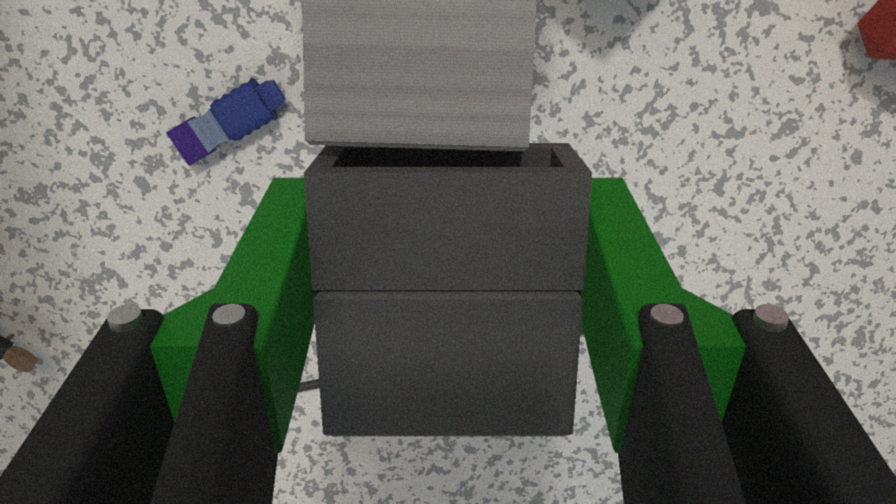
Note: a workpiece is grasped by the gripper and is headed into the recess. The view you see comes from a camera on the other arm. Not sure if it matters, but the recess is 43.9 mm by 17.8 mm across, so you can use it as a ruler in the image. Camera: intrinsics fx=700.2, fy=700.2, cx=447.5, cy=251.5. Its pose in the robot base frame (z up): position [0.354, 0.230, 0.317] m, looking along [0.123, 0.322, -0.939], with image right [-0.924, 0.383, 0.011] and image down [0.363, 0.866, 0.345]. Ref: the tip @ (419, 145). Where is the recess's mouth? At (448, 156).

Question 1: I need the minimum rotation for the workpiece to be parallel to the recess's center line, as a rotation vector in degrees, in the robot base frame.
[-7, 3, 2]
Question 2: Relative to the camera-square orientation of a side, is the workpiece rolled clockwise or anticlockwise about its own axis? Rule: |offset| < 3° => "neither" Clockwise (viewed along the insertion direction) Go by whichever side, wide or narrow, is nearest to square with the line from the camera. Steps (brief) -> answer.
Across its tip, its midline runs from (319, 142) to (521, 148)
Square to the camera, that would run from (317, 143) to (520, 147)
So it's rolled about 5° clockwise
Answer: Clockwise
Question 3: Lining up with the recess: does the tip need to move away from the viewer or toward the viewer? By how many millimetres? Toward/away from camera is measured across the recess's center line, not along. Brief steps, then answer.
Tip at (419, 145), recess at (448, 156)
Gap along the axis ≈ 1.6 mm
Pushed straight in, it lands at (419, 153)
Its miss has a component of 3.3 px away from the viewer
Scale that way ≈ 1.08 px/mm
Offset = 3.3 / 1.08 = 3.1 mm
Answer: 3.1 mm toward
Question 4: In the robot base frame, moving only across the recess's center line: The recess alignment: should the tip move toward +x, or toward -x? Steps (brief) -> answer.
Move to the right ≈ 5.7 mm, along [-0.92, 0.38, -0.01]
Move away from the viewer ≈ -3.1 mm, along [0.01, -0.01, -1.00]
x: 5.7 × -0.92 + -3.1 × 0.01 = -5.3 mm
Answer: -x
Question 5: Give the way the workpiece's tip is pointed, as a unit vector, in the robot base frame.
[0.41, 0.90, 0.13]
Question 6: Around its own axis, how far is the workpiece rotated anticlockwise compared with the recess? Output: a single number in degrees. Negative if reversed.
-3
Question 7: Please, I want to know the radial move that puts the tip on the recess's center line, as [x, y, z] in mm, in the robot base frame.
[-5.3, 2.2, 3.0]
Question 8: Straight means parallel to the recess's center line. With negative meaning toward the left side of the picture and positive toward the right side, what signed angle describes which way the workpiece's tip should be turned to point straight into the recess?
+2°
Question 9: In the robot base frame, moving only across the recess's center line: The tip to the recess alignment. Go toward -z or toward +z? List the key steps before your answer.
Move to the right ≈ 5.7 mm, along [-0.92, 0.38, -0.01]
Move away from the viewer ≈ -3.1 mm, along [0.01, -0.01, -1.00]
z: 5.7 × -0.01 + -3.1 × -1.0 = 3.0 mm
Answer: +z
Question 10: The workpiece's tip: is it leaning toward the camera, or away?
toward
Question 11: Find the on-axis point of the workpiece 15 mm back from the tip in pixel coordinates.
(421, 69)
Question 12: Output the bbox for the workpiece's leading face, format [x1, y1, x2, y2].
[310, 140, 523, 151]
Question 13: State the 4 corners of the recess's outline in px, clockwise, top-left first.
(344, 147), (551, 147), (564, 166), (331, 166)
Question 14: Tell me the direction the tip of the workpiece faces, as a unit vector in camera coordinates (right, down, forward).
[-0.03, 0.98, 0.22]
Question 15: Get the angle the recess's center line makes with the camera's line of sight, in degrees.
77
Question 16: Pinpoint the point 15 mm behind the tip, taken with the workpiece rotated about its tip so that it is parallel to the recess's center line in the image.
(418, 69)
